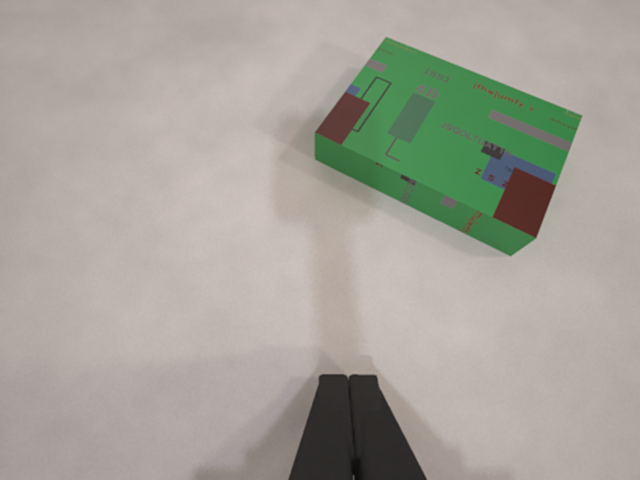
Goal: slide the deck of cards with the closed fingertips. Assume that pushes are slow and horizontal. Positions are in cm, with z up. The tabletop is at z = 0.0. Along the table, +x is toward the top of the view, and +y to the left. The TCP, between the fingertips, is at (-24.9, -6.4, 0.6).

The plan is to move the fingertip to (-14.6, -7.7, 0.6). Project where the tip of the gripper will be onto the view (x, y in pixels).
(371, 129)

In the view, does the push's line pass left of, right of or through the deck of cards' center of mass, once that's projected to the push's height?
Left of it

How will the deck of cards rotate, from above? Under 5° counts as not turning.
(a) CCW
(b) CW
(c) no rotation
b

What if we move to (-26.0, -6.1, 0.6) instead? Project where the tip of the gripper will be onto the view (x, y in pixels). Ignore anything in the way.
(341, 425)

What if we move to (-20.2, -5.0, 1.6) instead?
(307, 240)

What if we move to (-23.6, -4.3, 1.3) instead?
(283, 340)

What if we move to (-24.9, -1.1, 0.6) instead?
(179, 386)

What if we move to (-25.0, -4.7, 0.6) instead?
(294, 390)
